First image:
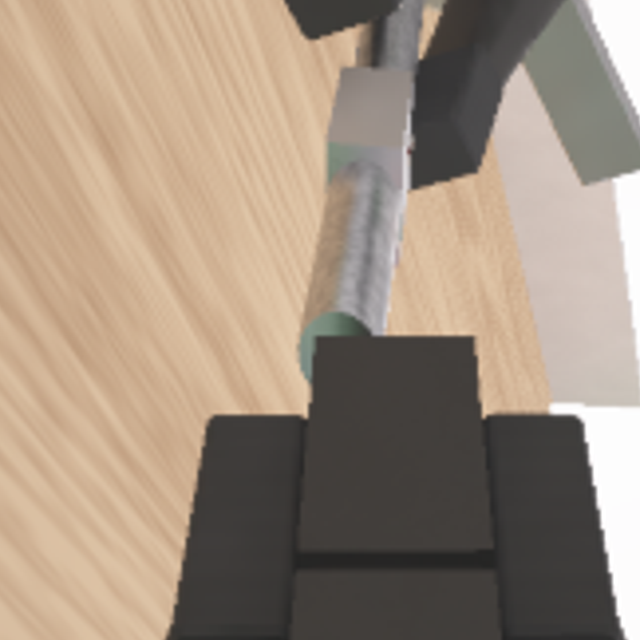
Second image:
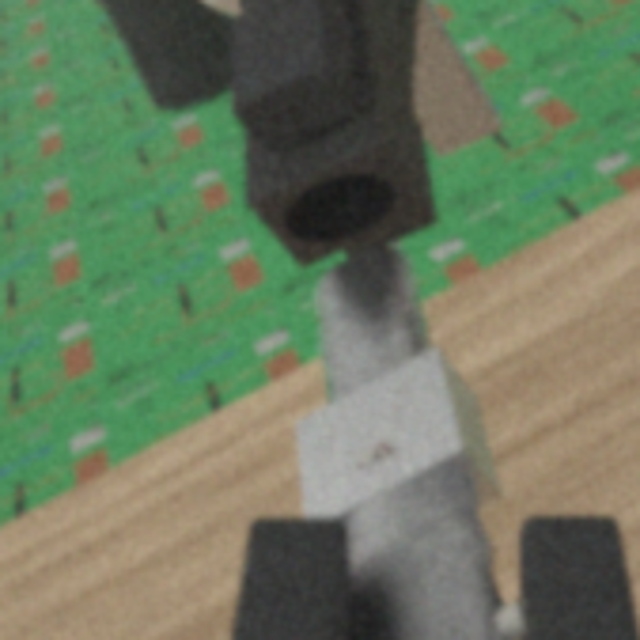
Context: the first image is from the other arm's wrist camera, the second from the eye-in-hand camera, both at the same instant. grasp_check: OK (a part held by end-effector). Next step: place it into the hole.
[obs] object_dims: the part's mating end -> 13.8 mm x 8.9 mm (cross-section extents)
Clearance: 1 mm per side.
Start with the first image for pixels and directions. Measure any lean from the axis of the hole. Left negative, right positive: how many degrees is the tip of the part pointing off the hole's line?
-5°
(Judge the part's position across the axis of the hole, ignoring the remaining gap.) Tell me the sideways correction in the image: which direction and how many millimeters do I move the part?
Right, 6 mm
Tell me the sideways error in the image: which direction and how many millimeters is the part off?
Left, 6 mm
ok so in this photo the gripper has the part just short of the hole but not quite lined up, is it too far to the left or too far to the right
too far to the left
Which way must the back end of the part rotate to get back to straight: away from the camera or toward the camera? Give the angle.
Away from the camera, 6°
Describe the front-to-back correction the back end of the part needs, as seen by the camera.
Leaning away from the camera
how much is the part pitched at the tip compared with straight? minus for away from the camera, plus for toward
-6°
